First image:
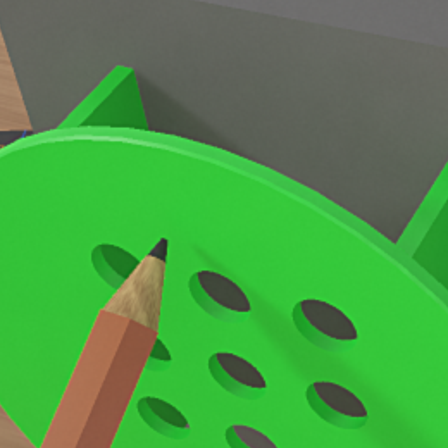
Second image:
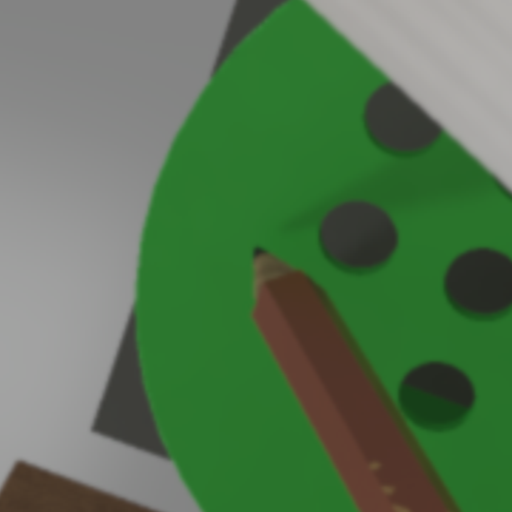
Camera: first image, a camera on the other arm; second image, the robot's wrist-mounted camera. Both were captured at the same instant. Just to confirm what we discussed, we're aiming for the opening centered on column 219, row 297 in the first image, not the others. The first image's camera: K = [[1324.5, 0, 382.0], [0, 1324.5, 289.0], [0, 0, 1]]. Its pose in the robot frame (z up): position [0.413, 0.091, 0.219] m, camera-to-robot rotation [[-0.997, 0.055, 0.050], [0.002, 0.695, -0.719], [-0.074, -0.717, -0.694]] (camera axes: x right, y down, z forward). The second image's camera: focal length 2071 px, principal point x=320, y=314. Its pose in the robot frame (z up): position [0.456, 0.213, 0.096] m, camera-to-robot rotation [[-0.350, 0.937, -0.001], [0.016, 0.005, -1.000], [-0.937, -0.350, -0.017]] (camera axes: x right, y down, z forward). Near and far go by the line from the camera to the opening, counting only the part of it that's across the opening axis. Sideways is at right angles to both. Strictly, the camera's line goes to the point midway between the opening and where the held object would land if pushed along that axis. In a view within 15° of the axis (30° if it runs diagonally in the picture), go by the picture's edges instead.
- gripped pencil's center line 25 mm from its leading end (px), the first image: x=91, y=411
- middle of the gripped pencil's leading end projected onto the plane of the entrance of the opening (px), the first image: x=172, y=229
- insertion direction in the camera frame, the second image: [0.13, -0.39, 0.91]
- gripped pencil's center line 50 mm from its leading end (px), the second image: x=399, y=492
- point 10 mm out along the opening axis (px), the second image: x=348, y=268
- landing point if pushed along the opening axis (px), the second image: x=259, y=243
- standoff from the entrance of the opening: 2.0 mm
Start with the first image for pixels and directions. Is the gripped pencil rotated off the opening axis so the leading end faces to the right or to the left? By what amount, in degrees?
left, 15 degrees
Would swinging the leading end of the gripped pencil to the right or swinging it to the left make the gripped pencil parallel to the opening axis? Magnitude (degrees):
right, 15 degrees
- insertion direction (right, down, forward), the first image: [0.41, -0.66, 0.63]
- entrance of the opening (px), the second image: x=358, y=238
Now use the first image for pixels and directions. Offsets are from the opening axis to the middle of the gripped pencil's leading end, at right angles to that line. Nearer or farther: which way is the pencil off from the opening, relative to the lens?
Nearer
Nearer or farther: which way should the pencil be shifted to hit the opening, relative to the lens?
Farther
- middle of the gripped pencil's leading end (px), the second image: x=257, y=249
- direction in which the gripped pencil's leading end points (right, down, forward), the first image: [0.35, -0.91, 0.22]
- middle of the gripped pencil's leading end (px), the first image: x=164, y=239
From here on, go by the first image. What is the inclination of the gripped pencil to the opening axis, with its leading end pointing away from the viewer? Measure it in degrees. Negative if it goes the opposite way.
-24
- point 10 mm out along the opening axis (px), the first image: x=183, y=346
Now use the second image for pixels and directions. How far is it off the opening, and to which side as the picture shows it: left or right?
11.1 mm to the left
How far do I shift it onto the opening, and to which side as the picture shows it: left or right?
11.1 mm to the right
